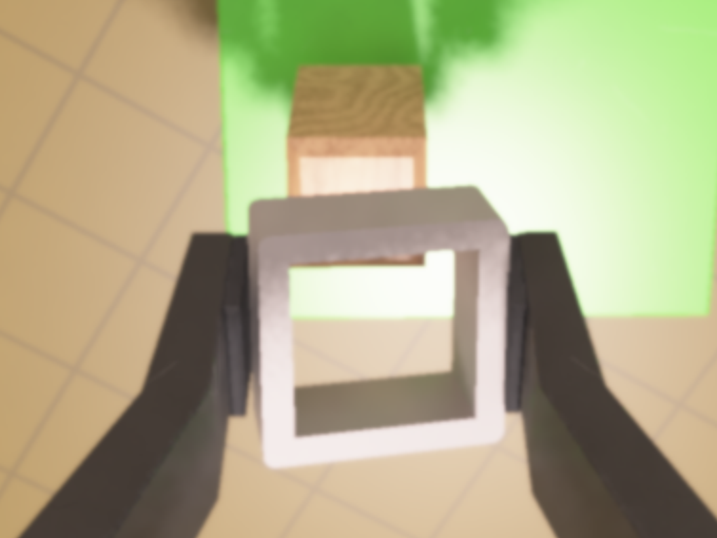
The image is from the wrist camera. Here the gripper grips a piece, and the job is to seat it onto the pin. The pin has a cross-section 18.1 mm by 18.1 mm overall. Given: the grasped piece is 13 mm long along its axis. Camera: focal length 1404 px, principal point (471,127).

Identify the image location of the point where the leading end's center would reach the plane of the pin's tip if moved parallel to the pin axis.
(367,261)
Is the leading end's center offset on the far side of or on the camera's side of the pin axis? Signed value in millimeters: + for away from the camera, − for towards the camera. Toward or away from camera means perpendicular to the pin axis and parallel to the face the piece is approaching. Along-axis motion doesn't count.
7.1
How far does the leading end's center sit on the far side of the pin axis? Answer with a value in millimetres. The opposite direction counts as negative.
7.1
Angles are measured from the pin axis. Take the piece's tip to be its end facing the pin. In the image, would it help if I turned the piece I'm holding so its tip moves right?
Yes
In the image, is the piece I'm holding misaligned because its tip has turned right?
No
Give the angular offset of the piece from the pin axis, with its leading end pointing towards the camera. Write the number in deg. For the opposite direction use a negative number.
-2
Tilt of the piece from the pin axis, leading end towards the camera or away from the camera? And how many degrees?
Away, 2°
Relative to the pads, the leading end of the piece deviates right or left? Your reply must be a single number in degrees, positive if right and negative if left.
-11
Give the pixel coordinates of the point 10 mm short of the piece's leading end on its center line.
(382,334)
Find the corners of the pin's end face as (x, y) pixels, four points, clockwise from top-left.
(300,158), (412,157), (411,260), (302,260)
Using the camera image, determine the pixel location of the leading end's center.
(366,299)
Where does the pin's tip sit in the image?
(357,209)
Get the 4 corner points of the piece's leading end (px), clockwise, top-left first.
(246,198), (481,182), (477,392), (252,415)
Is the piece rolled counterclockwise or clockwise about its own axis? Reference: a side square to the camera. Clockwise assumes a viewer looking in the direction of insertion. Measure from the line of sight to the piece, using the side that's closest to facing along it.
Clockwise
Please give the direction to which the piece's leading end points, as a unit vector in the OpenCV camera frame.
[-0.25, -0.29, 0.92]
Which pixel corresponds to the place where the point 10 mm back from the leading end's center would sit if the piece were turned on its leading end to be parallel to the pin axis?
(366,337)
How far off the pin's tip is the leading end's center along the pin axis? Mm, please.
11.4 mm
